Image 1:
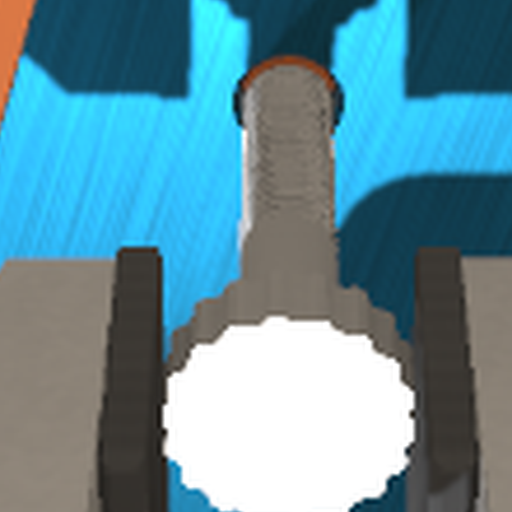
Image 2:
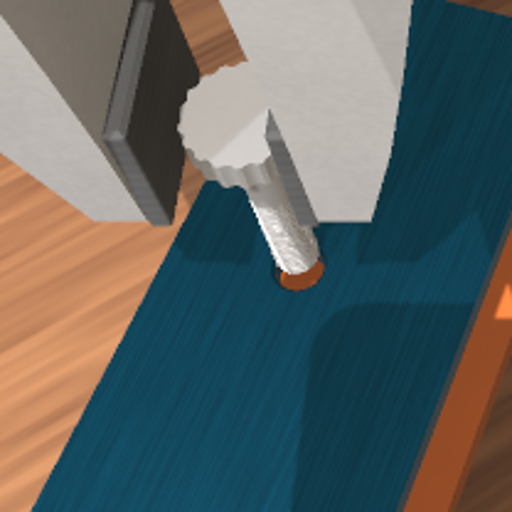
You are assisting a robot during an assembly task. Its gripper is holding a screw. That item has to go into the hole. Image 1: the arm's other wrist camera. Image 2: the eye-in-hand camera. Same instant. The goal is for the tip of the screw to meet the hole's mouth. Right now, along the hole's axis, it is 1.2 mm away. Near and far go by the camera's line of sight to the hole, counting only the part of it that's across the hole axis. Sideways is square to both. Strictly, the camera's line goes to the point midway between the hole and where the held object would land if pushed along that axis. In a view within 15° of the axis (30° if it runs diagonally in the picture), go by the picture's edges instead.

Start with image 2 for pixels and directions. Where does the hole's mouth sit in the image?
[298, 266]
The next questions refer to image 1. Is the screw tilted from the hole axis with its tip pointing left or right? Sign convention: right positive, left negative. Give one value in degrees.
0
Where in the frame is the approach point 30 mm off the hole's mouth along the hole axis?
[288, 427]
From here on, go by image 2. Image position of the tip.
[297, 254]
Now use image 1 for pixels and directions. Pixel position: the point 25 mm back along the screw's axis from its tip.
[288, 366]
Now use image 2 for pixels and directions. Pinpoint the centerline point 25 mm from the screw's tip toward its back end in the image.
[251, 138]
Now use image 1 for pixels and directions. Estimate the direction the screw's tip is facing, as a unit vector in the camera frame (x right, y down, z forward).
[0.00, -0.57, 0.82]
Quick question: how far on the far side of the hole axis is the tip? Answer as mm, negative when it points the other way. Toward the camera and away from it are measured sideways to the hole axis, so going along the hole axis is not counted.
-0.8
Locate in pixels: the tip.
[288, 101]
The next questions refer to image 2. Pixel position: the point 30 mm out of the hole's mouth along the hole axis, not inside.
[241, 125]
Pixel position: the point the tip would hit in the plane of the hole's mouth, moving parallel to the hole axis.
[299, 259]
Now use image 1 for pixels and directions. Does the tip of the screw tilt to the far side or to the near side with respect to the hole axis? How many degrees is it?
0°
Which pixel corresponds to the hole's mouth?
[288, 103]
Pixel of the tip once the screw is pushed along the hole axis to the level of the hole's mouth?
[288, 90]
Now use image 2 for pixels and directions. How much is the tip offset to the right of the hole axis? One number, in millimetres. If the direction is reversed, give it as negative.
0.3
